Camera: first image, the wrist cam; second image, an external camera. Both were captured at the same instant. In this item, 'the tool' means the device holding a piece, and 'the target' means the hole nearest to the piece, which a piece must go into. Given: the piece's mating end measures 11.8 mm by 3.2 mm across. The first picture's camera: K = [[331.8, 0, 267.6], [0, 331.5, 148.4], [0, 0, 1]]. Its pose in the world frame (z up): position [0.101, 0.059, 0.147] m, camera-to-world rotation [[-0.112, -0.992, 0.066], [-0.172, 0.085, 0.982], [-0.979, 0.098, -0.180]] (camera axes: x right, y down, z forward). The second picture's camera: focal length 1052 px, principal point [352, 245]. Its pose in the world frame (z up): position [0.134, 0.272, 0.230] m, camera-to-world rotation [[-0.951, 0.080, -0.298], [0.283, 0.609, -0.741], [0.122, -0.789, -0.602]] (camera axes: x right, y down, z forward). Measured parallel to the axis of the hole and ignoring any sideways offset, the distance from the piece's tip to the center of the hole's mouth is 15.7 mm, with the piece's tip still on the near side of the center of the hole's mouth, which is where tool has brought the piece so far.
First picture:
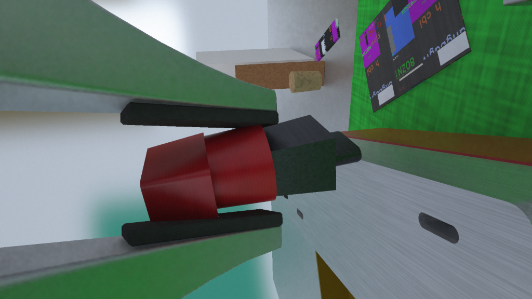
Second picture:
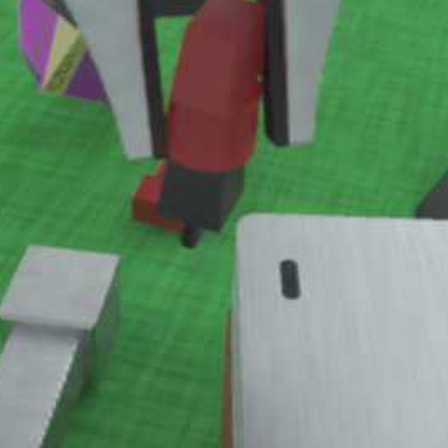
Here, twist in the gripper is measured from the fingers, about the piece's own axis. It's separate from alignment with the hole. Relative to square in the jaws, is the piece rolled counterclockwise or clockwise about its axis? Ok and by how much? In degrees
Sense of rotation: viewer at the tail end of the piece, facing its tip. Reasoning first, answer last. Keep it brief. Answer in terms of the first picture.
Across its tip, its midline runs from [348, 151] to [349, 138]
Square in the fingers, that would run from [350, 152] to [347, 138]
So it's rolled about 28° clockwise
Answer: 28° clockwise

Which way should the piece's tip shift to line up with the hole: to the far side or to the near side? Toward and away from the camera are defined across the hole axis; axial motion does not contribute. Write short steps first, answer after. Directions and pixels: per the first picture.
The first picture: tip at [348, 145], hole at [436, 227]
The second picture: tip at [196, 230], hole at [289, 279]
Let g be the gap along the axis, d the offset away from the first picture's camera, and s the offset downward in the first picture
s ≈ -19.3 mm
In the first picture it looks 12.0 mm out along the axis: 0.82 g + 0.56 d + 0.08 s = 12.0
In the second picture it looks 6.6 mm out along the axis: 0.77 g - 0.58 d + 0.25 s = 6.6
Solving: g = 15.7 mm, d = 1.2 mm
Answer: near side

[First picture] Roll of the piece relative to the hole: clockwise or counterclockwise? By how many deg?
18° clockwise

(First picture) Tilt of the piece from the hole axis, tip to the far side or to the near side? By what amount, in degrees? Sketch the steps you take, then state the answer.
If it were straight, the piece would be seen about 66° from end-on
It's seen about 66° from end-on
Its tail end leans 66 - 66 = 0°
Answer: 0°

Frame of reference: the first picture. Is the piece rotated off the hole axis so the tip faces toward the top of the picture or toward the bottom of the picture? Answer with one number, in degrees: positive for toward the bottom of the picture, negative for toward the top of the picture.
-5

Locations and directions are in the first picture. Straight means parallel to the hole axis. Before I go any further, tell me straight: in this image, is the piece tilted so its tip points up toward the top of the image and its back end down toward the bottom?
Yes
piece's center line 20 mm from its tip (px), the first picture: [257, 162]
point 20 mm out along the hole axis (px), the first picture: [347, 241]
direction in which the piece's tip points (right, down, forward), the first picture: [0.97, -0.18, 0.17]
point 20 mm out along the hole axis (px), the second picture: [299, 193]
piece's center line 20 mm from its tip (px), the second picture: [210, 134]
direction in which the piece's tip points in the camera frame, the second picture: [-0.20, 0.79, 0.58]
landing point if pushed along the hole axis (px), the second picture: [193, 298]
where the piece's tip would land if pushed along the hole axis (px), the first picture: [415, 138]
